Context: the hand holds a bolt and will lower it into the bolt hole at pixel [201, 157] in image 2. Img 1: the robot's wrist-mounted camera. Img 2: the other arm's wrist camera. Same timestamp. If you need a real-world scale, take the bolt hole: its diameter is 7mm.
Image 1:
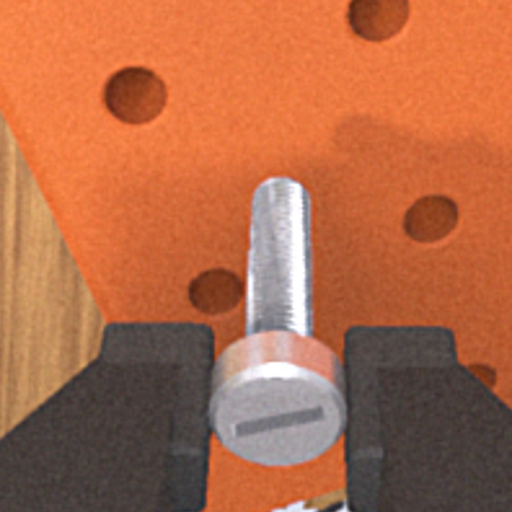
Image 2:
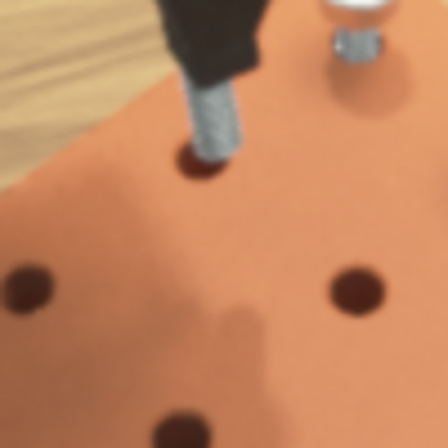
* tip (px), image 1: x=281, y=200
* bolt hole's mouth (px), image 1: x=136, y=98
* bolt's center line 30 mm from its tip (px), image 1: x=278, y=400
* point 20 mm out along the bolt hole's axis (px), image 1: x=150, y=189
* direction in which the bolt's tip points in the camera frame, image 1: [0.00, -0.66, 0.75]
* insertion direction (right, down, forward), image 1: [-0.17, -0.62, 0.77]
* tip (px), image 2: x=219, y=143
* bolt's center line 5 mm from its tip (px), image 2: x=213, y=112
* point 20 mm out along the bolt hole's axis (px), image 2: x=195, y=53
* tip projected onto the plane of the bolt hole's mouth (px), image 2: x=224, y=241
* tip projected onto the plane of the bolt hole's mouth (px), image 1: x=254, y=115
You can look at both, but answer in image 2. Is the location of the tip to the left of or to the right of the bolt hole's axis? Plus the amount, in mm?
right, 2.3 mm
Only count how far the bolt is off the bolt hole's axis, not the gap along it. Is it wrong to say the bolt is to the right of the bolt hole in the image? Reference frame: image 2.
No
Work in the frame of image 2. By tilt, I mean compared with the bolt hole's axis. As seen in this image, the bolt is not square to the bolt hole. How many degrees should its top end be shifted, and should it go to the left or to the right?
6 degrees, to the right
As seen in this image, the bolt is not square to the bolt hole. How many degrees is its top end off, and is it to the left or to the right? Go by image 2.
6 degrees, to the left
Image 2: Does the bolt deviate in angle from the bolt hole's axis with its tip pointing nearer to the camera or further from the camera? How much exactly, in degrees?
nearer, 8 degrees
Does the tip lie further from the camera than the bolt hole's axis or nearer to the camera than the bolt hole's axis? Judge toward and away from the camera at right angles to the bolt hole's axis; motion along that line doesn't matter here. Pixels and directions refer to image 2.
nearer
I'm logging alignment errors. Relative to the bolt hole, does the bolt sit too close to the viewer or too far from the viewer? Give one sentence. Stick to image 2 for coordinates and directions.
It sits too close to the viewer.
